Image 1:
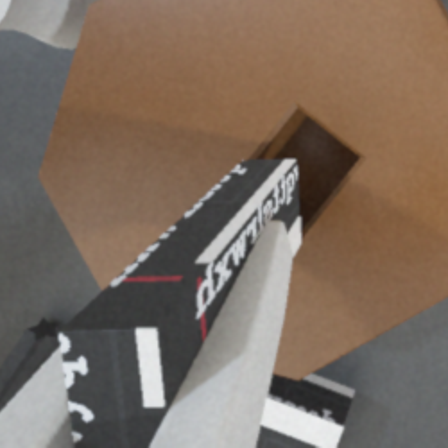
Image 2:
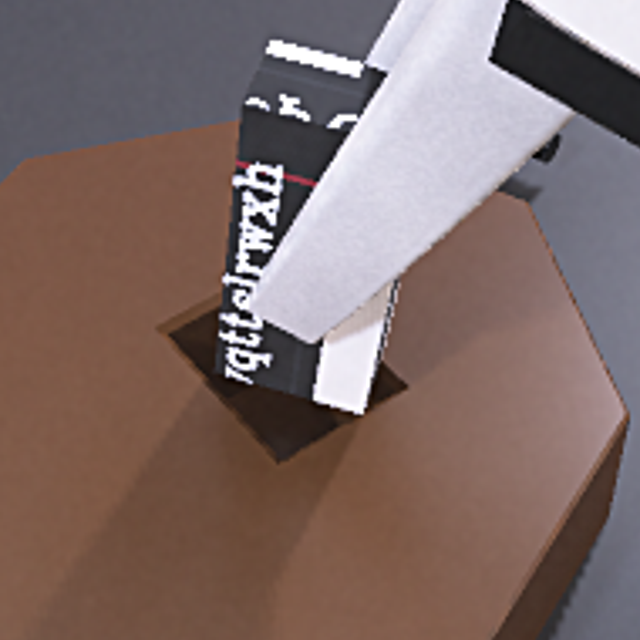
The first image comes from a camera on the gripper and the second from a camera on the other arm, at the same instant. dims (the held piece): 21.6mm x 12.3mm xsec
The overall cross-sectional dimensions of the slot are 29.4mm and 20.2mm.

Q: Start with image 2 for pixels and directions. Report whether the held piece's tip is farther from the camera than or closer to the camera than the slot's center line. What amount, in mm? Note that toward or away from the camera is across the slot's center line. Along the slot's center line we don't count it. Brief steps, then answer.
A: Image 2: tip at [300, 361], slot at [279, 357]
Image 1: tip at [272, 201], slot at [290, 180]
Let g be the gap along the axis, d the offset away from image 2's camera, and s the offset to the right in image 2
s ≈ 2.9 mm
In image 2 it looks -0.8 mm out along the axis: 0.65 g + 0.76 d - 0.01 s = -0.8
In image 1 it looks 5.7 mm out along the axis: 0.48 g - 0.81 d + 0.35 s = 5.7
Solving: g = 3.3 mm, d = -3.8 mm
Answer: 3.8 mm closer

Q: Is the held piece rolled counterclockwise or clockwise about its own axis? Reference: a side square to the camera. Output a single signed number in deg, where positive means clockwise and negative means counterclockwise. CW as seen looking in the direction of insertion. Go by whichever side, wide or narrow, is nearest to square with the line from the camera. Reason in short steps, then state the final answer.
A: Across its tip, its midline runs from [227, 340] to [373, 382]
Square to the camera, that would run from [224, 348] to [375, 374]
So it's rolled about 8° clockwise
Answer: 8

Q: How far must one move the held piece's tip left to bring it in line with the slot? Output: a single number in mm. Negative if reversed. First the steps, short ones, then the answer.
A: Tip at [300, 361], slot at [279, 357]
Gap along the axis ≈ 3.3 mm
Pushed straight in, it lands at [300, 376]
Its miss has a component of 20.4 px right
Scale that way ≈ 6.95 px/mm
Offset = 20.4 / 6.95 = 2.9 mm
Answer: 2.9

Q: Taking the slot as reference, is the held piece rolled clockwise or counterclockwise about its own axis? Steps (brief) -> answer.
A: Across its tip, its midline runs from [227, 340] to [373, 382]
Matched to the slot, that would run from [256, 312] to [345, 413]
So it's rolled about 39° counterclockwise
Answer: counterclockwise

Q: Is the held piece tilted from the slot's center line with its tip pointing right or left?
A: left

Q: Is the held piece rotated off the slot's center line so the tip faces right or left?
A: left
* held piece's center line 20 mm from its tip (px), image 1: [230, 257]
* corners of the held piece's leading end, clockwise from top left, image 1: [243, 159], [296, 159], [301, 242], [249, 243]
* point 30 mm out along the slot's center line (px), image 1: [221, 240]
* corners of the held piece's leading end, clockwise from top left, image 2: [240, 310], [383, 350], [362, 414], [214, 372]
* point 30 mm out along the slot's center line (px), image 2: [269, 206]
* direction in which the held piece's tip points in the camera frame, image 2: [-0.09, 0.62, 0.78]
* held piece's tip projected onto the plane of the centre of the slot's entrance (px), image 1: [278, 196]

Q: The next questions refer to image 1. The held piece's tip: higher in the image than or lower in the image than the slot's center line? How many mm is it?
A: 4.0 mm lower

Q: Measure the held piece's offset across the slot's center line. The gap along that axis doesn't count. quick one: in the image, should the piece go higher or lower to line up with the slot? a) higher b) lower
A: a
